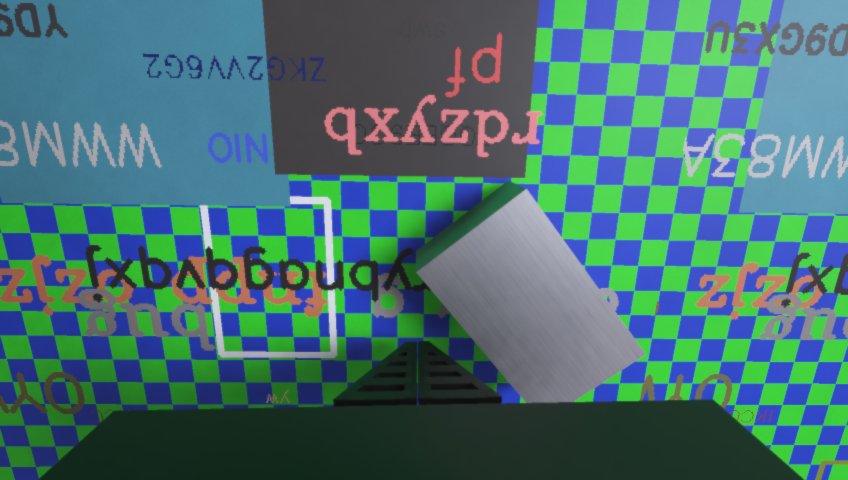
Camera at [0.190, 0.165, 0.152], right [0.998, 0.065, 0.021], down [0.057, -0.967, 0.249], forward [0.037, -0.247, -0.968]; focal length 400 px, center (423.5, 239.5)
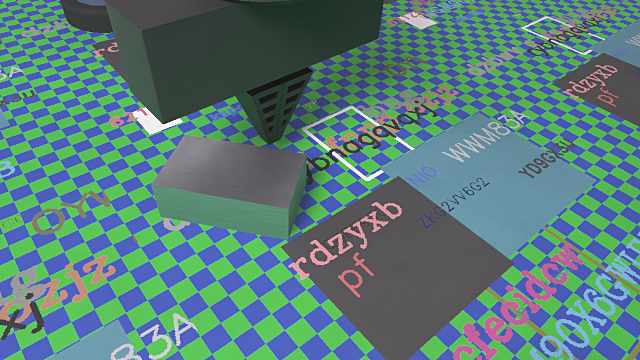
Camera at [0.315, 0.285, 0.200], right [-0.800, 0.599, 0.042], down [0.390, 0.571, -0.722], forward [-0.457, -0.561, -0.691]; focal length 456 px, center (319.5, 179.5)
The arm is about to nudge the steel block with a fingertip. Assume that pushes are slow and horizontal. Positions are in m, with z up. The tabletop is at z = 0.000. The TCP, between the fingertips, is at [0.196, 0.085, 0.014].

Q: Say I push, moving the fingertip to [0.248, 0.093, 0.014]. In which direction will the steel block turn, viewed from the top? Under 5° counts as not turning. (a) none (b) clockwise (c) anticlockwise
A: c

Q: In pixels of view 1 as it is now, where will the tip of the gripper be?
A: [555, 340]

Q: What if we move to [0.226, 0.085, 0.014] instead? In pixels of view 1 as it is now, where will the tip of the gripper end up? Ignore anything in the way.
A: [495, 355]

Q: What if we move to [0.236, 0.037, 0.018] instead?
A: [508, 468]

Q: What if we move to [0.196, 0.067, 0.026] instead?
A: [414, 414]

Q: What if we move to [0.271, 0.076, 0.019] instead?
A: [611, 390]
